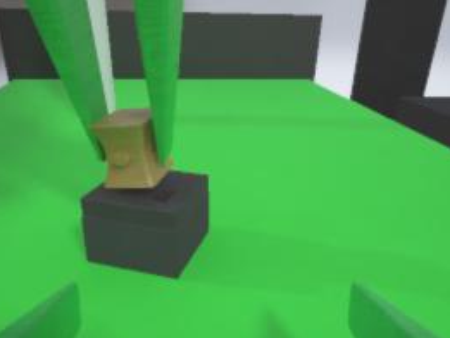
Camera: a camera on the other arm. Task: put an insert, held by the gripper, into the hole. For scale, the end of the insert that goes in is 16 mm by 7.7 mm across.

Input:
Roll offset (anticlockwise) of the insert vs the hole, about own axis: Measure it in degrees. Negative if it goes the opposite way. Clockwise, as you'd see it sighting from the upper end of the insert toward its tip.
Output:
2
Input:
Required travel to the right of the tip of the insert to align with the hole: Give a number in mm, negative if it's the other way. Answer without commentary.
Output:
11
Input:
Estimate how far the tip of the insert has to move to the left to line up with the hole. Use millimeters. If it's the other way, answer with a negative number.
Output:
-11
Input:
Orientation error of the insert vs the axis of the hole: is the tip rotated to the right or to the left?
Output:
Right
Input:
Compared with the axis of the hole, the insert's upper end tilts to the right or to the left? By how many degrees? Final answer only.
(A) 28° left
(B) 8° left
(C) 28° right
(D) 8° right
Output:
B
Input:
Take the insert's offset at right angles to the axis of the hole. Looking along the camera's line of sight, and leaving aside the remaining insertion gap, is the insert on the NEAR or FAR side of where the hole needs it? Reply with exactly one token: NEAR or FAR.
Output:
FAR
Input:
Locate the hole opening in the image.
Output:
x=164, y=195
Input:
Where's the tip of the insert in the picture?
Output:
x=142, y=183
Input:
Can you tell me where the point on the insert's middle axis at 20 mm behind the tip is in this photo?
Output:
x=134, y=147
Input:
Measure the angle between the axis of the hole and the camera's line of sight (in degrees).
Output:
66
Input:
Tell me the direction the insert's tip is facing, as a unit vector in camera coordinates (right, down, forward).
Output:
[0.12, 0.87, 0.47]
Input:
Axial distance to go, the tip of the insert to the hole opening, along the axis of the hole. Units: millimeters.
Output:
1 mm
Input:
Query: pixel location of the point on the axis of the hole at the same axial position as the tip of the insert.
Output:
x=164, y=194
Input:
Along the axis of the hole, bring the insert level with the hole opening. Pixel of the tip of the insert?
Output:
x=142, y=185
